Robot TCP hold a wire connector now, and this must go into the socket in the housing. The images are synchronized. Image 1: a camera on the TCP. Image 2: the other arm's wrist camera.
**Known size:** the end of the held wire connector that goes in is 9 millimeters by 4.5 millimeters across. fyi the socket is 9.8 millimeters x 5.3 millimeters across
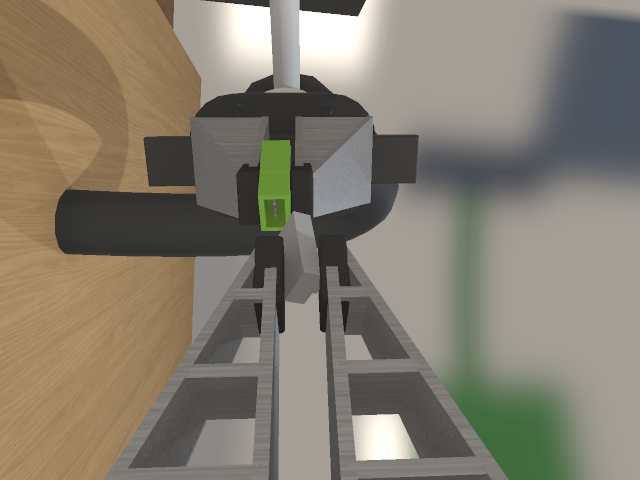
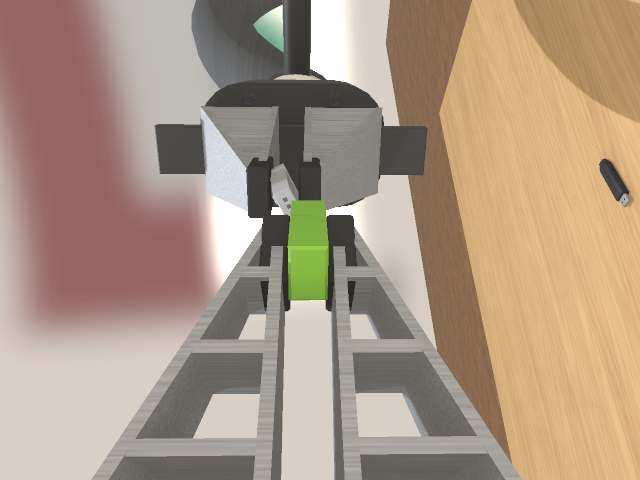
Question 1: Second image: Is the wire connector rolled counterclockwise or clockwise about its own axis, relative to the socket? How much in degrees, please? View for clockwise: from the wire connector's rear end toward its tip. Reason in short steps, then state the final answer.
Across its tip, its midline runs from [281, 210] to [297, 202]
Matched to the socket, that would run from [280, 206] to [298, 206]
So it's rolled about 26° clockwise
Answer: clockwise, 26°
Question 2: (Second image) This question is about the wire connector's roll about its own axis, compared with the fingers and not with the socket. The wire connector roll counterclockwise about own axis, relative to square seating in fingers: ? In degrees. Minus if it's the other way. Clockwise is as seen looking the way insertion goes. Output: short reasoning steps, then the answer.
Across its tip, its midline runs from [281, 210] to [297, 202]
Square in the fingers, that would run from [280, 206] to [298, 206]
So it's rolled about 26° clockwise
Answer: -26
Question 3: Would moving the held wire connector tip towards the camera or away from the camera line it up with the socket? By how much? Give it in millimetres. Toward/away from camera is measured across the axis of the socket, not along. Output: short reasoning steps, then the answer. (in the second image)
The second image: tip at [289, 206], socket at [308, 224]
The first image: tip at [293, 224], socket at [275, 213]
Let g be the gap along the axis, d the offset away from the second image's camera, and s the offset to the right in the second image
s ≈ -4.9 mm
In the second image it looks 4.5 mm out along the axis: 0.41 g - 0.91 d - 0.05 s = 4.5
In the first image it looks 2.5 mm out along the axis: 0.68 g + 0.72 d + 0.1 s = 2.5
Solving: g = 6.3 mm, d = -1.8 mm
Answer: away, 1.8 mm
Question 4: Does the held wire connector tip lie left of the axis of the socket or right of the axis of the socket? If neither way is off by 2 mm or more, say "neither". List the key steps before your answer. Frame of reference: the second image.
Tip at [289, 206], socket at [308, 224]
Gap along the axis ≈ 6.3 mm
Pushed straight in, it lands at [288, 216]
Its miss has a component of 20.6 px left
Scale that way ≈ 4.19 px/mm
Offset = 20.6 / 4.19 = 4.9 mm
Answer: left
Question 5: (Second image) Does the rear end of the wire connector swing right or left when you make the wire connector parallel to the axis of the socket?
right
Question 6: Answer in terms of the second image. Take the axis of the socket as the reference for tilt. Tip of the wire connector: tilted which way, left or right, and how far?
6° to the right
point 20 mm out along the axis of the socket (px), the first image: [272, 274]
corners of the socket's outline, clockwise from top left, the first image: [263, 199], [284, 199], [286, 227], [265, 227]
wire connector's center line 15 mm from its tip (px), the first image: [301, 273]
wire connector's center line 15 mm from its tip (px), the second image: [284, 187]
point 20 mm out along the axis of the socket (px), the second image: [308, 194]
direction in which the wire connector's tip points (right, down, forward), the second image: [0.14, 0.41, -0.90]
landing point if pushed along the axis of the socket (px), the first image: [293, 207]
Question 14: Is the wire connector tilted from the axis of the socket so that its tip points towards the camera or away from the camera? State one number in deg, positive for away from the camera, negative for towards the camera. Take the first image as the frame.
-2
